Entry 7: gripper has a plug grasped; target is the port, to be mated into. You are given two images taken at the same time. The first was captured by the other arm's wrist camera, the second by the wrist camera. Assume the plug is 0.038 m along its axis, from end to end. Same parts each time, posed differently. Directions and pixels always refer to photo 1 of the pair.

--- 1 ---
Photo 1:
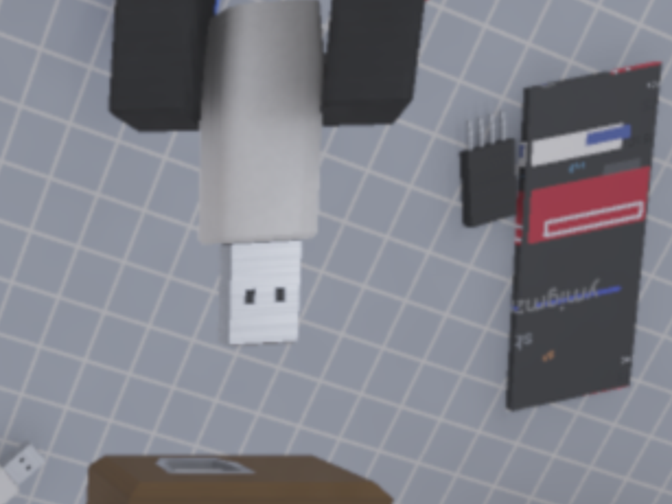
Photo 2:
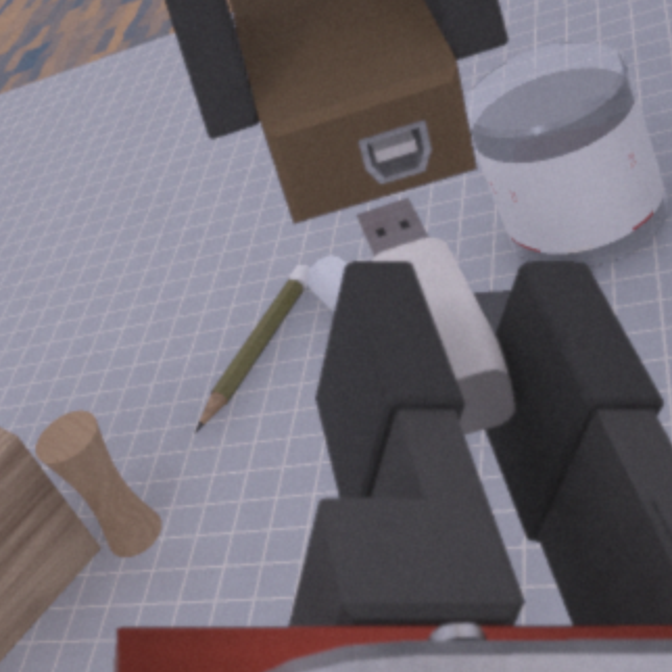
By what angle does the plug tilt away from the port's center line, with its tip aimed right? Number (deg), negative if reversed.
3

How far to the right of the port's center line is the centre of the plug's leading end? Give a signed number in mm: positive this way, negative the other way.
4.9

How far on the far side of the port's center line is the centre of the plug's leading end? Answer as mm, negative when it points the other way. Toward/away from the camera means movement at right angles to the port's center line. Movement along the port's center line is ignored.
1.9

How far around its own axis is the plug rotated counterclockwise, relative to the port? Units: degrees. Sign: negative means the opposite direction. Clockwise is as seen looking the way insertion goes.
0
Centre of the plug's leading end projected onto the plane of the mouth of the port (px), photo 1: (240, 465)

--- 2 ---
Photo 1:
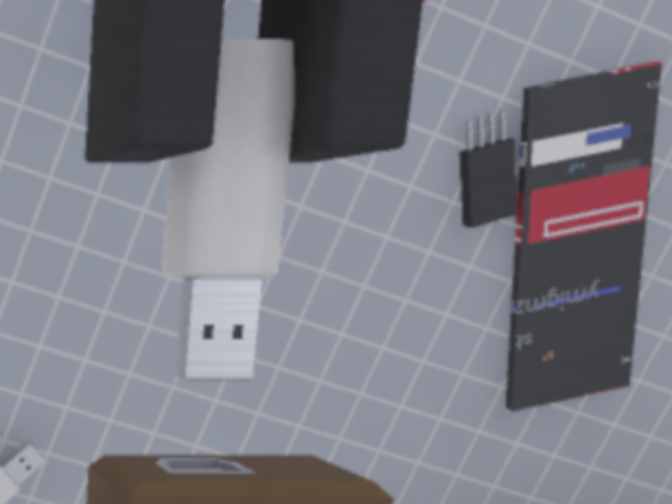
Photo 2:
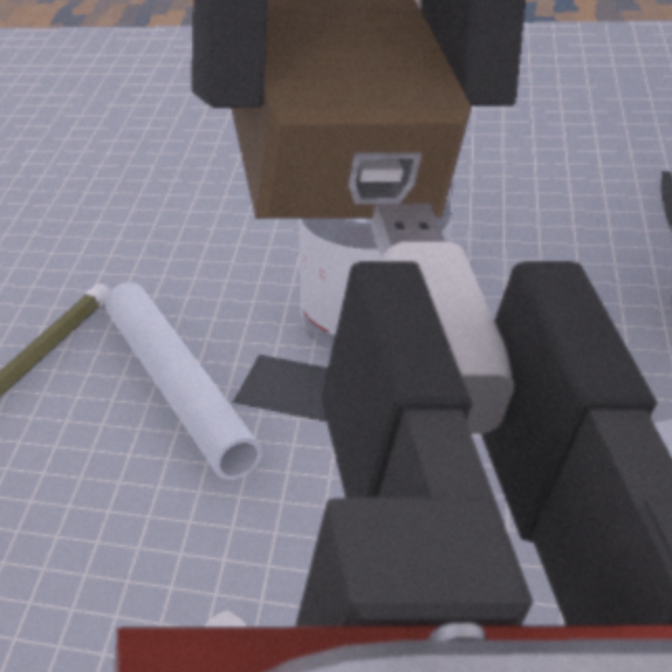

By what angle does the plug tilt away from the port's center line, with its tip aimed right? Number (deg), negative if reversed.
0

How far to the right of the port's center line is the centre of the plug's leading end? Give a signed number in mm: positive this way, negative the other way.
0.2

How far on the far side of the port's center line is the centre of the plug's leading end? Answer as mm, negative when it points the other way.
0.0

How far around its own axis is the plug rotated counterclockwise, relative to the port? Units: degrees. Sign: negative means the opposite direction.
0

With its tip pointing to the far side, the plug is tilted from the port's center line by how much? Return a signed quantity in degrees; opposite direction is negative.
0
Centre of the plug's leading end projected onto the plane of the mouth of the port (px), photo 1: (201, 465)

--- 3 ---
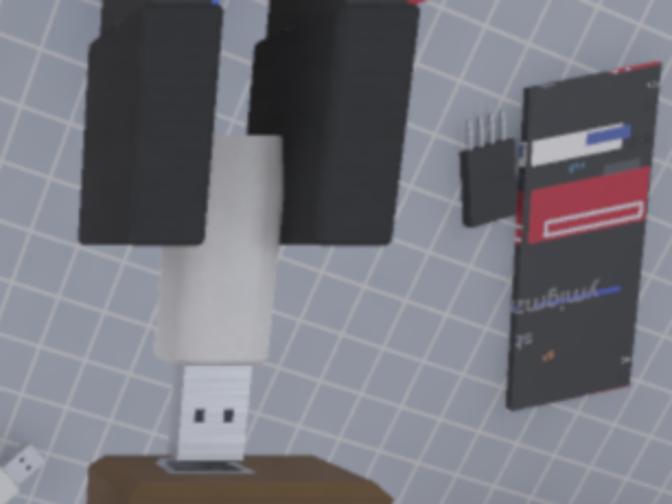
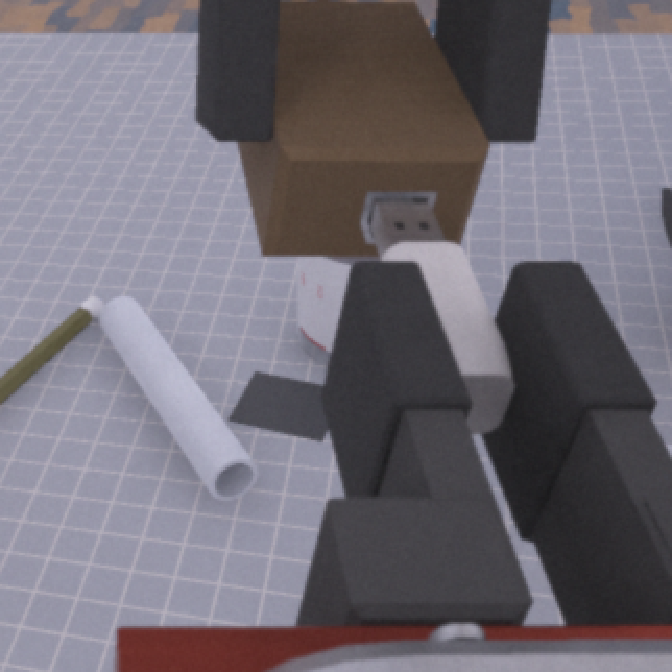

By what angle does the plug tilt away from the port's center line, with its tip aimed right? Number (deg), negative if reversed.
0

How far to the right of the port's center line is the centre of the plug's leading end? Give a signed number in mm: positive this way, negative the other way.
0.0

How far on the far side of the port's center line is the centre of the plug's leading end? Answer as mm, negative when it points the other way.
0.0

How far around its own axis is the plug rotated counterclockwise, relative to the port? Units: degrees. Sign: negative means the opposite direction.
0

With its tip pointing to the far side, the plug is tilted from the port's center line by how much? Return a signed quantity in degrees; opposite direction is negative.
0
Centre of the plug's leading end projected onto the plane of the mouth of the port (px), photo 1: (199, 465)
